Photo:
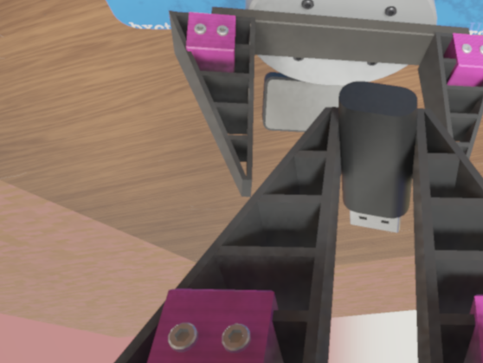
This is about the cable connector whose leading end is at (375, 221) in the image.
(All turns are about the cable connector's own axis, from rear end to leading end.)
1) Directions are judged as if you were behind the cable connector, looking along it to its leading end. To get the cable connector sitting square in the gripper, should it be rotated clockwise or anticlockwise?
Anticlockwise

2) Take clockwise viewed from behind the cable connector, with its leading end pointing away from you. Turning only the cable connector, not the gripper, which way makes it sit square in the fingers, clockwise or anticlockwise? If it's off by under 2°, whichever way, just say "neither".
Anticlockwise

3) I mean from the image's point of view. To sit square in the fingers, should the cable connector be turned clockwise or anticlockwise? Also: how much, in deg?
11° anticlockwise

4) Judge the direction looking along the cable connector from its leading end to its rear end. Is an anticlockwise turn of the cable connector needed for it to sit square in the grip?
No
